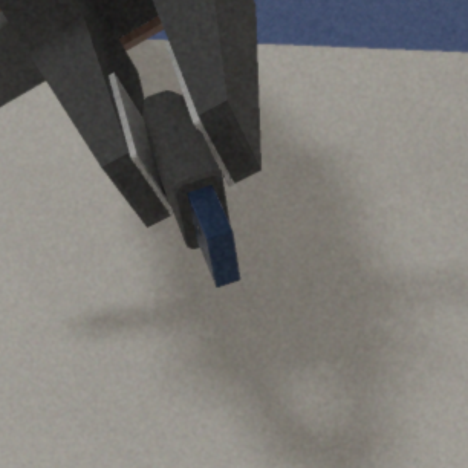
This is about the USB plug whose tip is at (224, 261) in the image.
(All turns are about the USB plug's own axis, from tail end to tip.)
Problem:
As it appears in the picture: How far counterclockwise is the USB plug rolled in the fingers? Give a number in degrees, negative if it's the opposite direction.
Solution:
-15.4
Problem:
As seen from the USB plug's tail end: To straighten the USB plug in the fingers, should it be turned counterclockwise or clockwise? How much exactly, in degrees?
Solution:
clockwise, 15.4 deg
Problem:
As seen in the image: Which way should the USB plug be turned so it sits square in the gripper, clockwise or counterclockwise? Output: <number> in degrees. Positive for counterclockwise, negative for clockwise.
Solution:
+15.4
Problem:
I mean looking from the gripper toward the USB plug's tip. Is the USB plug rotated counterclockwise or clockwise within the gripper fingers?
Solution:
counterclockwise
